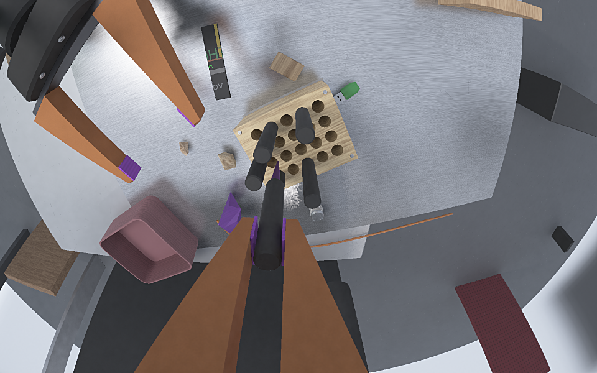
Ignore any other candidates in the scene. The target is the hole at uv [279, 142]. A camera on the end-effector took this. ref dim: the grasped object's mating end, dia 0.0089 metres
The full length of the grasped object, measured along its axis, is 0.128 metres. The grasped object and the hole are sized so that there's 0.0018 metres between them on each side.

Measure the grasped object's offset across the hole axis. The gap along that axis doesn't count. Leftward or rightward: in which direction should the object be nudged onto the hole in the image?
Leftward
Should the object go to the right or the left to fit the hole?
It should go to the left.
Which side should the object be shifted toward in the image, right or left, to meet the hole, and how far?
Left, 2.1 mm
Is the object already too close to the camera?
No
